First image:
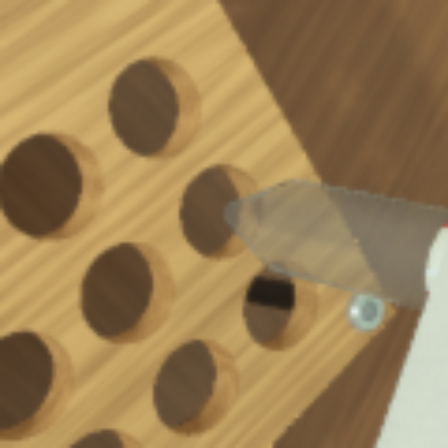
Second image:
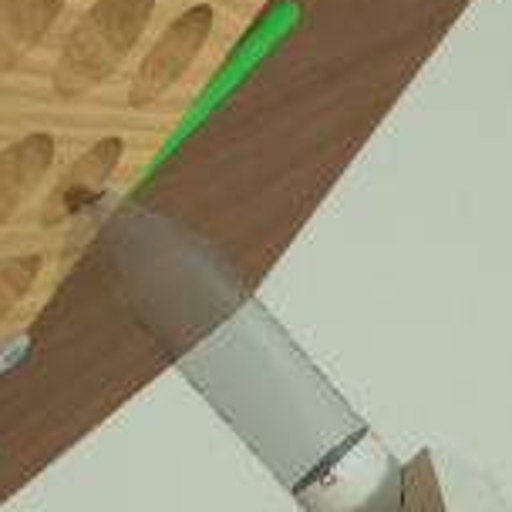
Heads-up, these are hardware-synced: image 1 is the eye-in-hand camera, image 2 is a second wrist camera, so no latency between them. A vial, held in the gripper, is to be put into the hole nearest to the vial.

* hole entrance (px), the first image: (222, 212)
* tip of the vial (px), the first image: (232, 213)
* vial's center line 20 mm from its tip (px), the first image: (336, 237)
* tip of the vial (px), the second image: (97, 197)
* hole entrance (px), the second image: (81, 183)
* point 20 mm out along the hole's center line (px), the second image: (215, 301)
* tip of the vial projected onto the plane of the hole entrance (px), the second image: (82, 183)
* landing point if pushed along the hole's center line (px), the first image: (223, 212)
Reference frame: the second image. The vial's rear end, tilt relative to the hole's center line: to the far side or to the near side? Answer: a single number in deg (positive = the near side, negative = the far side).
-4.9
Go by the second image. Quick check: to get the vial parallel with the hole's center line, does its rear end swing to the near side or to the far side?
near side
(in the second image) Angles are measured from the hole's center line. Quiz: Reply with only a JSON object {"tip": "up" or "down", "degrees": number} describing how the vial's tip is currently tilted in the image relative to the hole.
{"tip": "up", "degrees": 7.4}
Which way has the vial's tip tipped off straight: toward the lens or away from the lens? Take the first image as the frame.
Toward the lens, by 7.6°.
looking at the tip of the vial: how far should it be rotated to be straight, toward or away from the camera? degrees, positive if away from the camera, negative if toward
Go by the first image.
+7.6°
